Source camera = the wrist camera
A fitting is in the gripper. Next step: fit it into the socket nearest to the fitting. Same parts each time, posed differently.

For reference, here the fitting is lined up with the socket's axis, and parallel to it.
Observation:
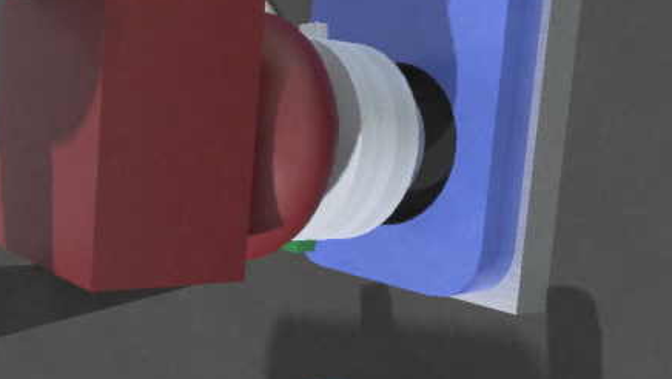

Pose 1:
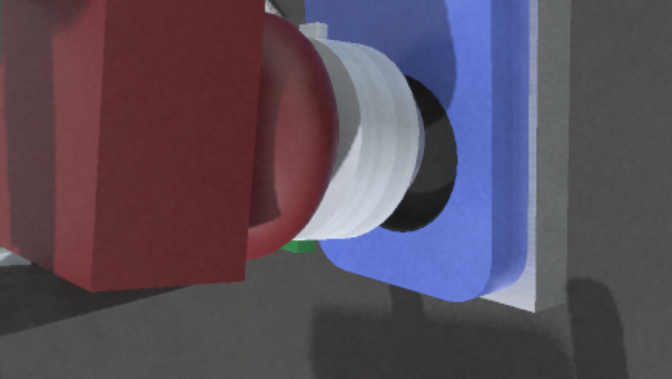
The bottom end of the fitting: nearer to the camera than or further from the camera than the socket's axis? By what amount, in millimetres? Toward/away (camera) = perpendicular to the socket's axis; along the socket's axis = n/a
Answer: Nearer, 1 mm
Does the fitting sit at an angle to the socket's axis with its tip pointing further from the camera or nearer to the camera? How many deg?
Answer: Further, 5°
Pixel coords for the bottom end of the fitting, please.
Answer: (369, 143)
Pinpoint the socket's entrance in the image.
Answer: (391, 153)
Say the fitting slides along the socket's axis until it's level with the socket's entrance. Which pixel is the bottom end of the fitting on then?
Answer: (393, 139)

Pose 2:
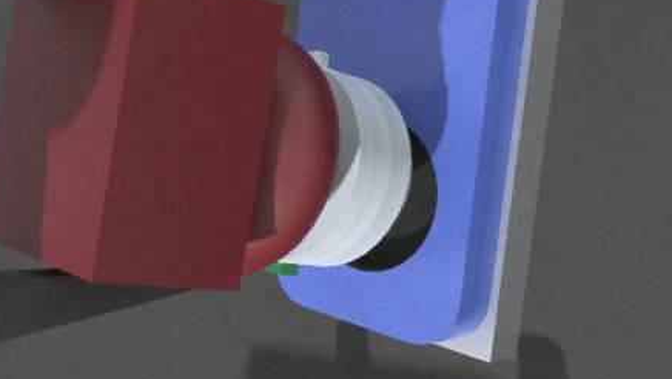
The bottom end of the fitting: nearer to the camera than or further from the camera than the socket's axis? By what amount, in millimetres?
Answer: Nearer, 2 mm
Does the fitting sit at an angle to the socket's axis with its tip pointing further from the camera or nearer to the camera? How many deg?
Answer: Further, 1°
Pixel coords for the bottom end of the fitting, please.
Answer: (356, 176)
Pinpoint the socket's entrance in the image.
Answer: (368, 193)
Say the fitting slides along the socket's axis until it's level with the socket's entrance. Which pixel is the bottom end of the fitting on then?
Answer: (375, 176)

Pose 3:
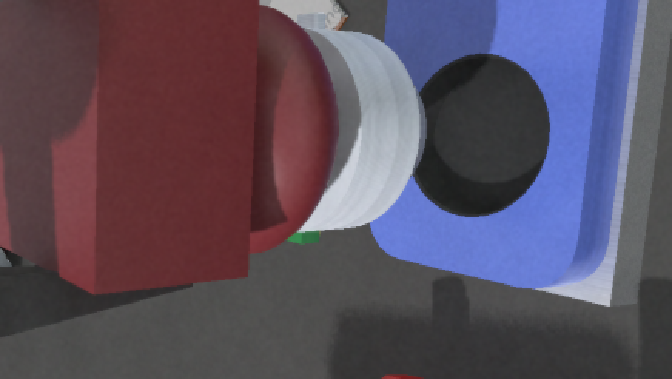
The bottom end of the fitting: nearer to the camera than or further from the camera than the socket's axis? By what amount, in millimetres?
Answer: Further, 7 mm
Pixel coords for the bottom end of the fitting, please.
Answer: (371, 131)
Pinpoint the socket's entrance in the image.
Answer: (471, 136)
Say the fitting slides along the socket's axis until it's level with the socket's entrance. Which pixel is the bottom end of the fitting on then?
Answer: (437, 135)

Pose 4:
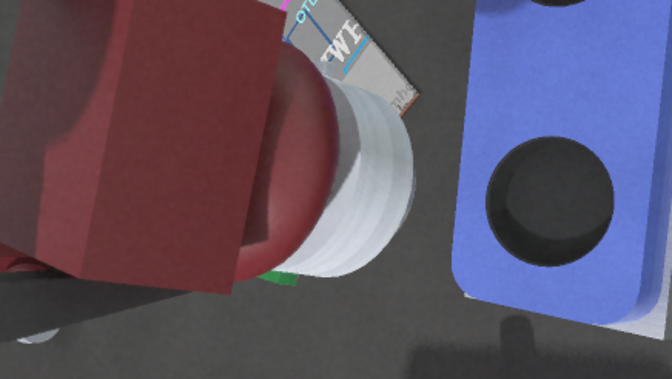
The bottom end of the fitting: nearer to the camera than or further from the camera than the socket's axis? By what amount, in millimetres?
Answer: Nearer, 3 mm
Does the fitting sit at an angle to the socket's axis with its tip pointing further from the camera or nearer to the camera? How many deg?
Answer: Further, 2°
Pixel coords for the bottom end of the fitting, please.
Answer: (359, 188)
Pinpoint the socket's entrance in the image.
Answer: (545, 201)
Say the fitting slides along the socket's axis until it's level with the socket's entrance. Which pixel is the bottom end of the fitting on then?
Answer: (556, 201)

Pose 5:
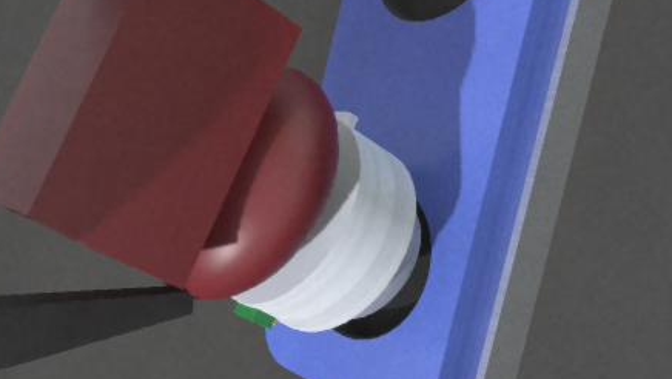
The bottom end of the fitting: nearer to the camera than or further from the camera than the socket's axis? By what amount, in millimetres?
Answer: Nearer, 4 mm
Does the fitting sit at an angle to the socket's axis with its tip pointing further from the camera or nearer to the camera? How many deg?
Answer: Nearer, 3°
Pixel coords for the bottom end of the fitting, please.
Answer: (363, 254)
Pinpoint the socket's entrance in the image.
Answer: (363, 257)
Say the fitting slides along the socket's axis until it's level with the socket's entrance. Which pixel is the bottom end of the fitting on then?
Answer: (379, 258)

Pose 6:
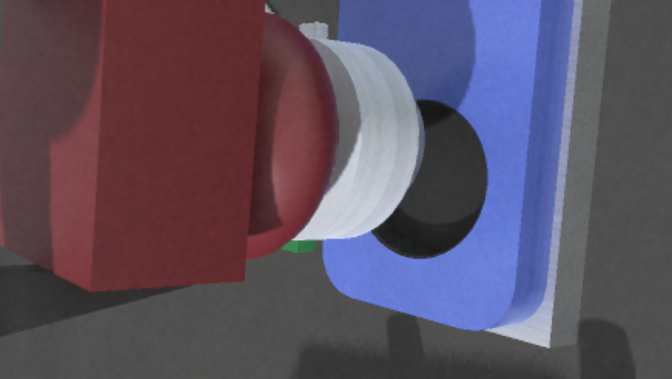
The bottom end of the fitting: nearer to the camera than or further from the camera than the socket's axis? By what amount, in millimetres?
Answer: Further, 1 mm
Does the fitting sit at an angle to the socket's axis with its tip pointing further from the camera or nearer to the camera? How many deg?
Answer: 0°
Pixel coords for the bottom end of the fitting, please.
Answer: (369, 143)
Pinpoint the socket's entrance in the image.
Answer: (415, 179)
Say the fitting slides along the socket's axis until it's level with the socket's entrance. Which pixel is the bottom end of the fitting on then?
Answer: (411, 145)

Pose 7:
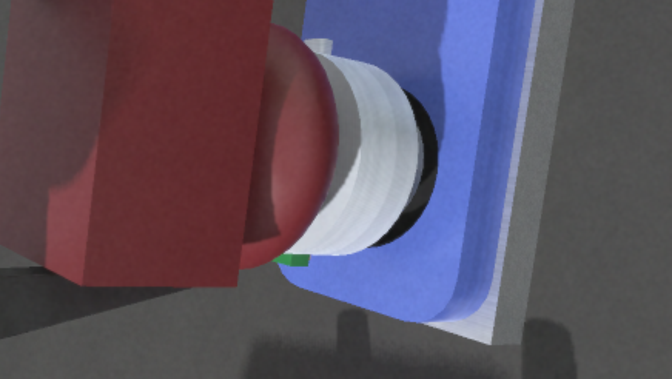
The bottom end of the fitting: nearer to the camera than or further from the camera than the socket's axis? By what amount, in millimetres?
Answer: 0 mm
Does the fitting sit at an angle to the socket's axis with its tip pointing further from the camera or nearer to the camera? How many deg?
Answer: 0°
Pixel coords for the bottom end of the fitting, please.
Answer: (368, 162)
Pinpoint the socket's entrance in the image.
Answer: (368, 165)
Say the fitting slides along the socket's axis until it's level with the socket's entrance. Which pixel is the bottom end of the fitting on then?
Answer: (369, 162)
